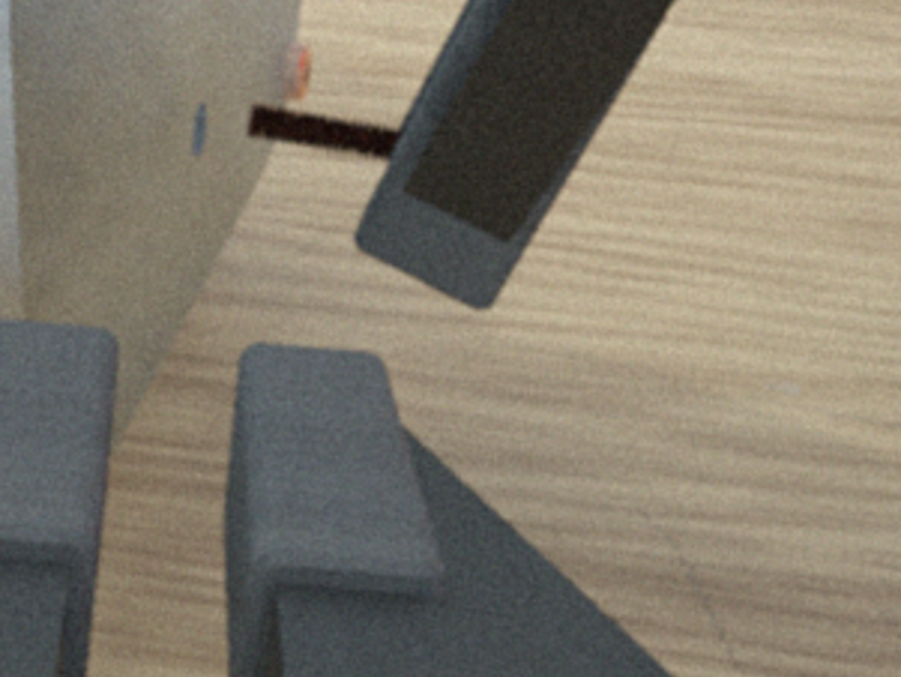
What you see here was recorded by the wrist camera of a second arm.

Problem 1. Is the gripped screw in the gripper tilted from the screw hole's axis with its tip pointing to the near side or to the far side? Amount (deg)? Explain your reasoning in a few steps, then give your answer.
Tip at (251, 119)
10 mm back along its center line: (380, 142)
If it were straight, that would be at (380, 134)
The difference has a component of 1.1 px to the far side
At about 1.96 px/mm, that's 1.1 / 1.96 = 0.6 mm
Its rear end leans asin(0.6 / 10) = 3° that way, so its tip points to the near side
So: near side, 3 deg
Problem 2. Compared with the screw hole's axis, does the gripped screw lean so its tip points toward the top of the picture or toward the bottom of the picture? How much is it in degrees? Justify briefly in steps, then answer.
Tip at (251, 119)
10 mm back along its center line: (380, 142)
If it were straight, that would be at (380, 134)
The difference has a component of 8.0 px toward the bottom of the picture
At about 13.27 px/mm, that's 8.0 / 13.27 = 0.6 mm
Its rear end leans asin(0.6 / 10) = 3° that way, so its tip points toward the top of the picture
So: up, 3 deg
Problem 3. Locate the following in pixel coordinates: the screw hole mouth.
(199, 129)
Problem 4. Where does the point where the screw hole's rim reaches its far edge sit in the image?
(206, 130)
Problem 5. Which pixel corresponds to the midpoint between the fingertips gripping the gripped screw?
(440, 216)
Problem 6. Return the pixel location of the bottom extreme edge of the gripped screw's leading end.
(247, 138)
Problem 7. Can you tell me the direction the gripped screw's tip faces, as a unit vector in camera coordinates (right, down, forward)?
[-0.96, -0.17, 0.22]
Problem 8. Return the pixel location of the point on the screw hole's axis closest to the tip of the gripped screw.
(249, 135)
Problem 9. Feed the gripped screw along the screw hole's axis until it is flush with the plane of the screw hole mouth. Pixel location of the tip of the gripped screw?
(201, 114)
